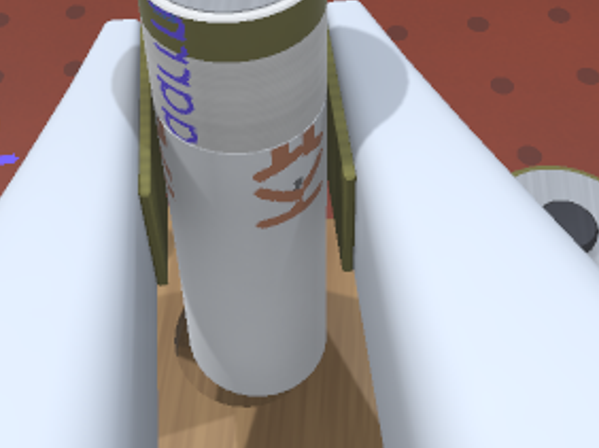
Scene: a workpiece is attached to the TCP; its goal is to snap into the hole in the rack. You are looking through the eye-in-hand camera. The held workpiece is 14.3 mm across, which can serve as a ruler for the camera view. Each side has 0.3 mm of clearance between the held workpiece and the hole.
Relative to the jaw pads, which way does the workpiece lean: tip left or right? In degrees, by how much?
0°
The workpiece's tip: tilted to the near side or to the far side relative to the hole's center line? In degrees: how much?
4° to the near side
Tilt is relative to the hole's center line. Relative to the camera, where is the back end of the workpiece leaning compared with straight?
Away from the camera
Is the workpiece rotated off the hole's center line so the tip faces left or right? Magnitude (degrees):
1° left
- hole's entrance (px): (244, 336)
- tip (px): (257, 333)
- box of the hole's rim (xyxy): [174, 273, 315, 407]
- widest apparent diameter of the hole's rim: 141 px
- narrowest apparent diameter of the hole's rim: 133 px
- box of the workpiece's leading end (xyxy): [190, 275, 326, 398]
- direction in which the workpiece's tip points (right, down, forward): [0.08, 0.78, 0.62]
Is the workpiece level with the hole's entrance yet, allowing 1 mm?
yes
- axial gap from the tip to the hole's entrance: 1 mm
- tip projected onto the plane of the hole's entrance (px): (257, 336)
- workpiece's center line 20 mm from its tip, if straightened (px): (248, 227)
